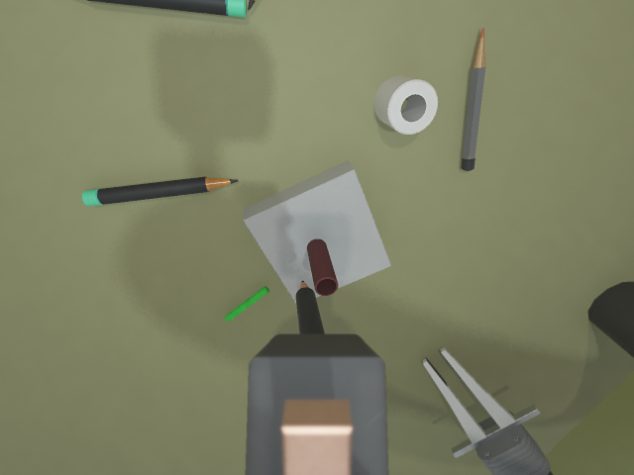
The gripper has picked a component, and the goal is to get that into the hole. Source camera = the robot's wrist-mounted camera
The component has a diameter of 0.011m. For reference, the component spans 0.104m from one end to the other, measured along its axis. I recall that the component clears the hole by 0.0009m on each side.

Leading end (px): (302, 281)
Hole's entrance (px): (326, 287)
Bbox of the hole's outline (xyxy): [316, 279, 336, 294]
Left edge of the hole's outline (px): (316, 289)
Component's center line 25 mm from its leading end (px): (305, 298)
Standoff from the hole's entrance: 1.4 mm
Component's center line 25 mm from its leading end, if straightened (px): (306, 308)
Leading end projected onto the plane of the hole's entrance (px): (302, 279)

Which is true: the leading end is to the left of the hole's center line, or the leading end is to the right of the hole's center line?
Left

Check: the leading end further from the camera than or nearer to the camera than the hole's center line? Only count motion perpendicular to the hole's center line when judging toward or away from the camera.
Nearer

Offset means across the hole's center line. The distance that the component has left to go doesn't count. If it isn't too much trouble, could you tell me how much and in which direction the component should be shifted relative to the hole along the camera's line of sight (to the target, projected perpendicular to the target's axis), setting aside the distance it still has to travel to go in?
9.5 mm away from the camera

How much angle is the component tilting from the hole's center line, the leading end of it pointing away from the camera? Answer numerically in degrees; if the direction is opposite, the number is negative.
15
